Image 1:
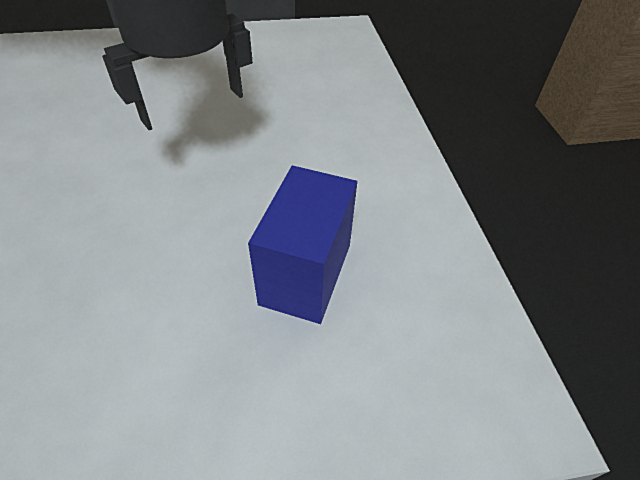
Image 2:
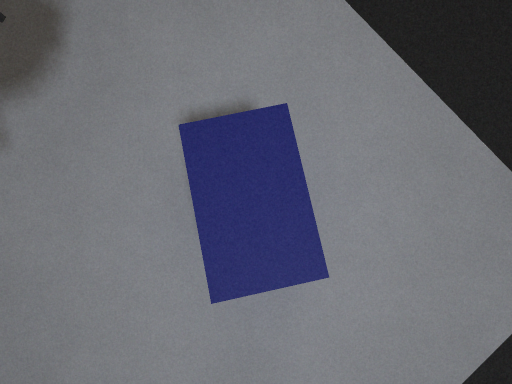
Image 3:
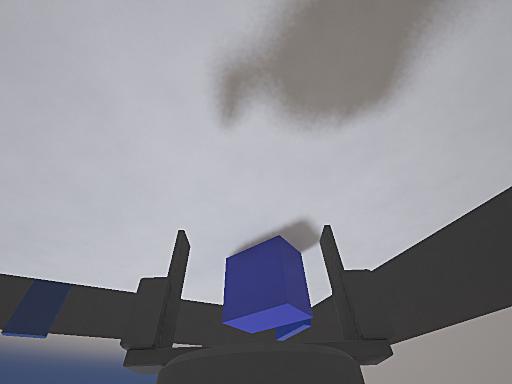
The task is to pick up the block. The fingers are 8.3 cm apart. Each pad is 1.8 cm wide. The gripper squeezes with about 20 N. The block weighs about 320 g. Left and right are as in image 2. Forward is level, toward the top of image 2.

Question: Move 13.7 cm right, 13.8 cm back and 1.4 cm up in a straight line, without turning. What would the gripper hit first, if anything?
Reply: Nothing
